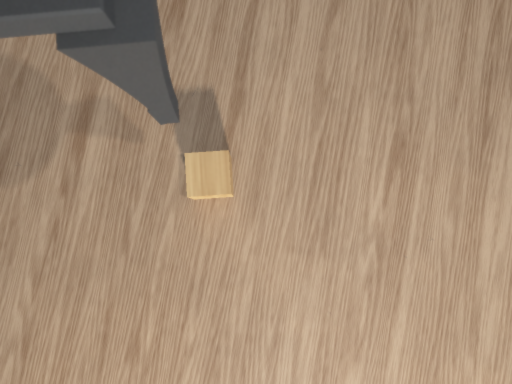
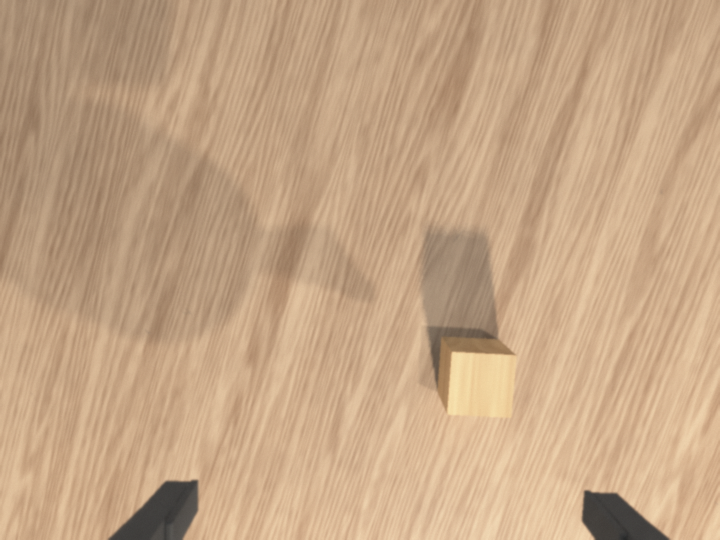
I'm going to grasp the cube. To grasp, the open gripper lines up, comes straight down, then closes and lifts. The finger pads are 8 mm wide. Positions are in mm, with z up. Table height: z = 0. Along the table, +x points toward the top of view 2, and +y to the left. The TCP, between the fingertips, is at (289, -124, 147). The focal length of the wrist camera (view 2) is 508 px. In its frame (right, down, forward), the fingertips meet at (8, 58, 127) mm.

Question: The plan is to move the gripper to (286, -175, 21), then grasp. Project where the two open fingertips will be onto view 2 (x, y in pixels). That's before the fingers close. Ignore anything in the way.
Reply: (380, 360) and (572, 366)

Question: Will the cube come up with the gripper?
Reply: Yes.

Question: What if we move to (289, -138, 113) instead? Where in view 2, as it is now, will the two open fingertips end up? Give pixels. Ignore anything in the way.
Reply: (277, 434) and (578, 443)

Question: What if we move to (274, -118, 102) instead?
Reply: (223, 463) and (503, 470)

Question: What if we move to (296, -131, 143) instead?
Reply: (228, 458) and (599, 468)

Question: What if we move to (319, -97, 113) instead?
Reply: (142, 340) and (449, 349)

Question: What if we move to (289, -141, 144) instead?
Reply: (268, 487) and (641, 497)

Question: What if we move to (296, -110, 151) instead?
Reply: (133, 471) and (528, 482)

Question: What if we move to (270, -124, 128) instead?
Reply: (221, 519) and (550, 528)
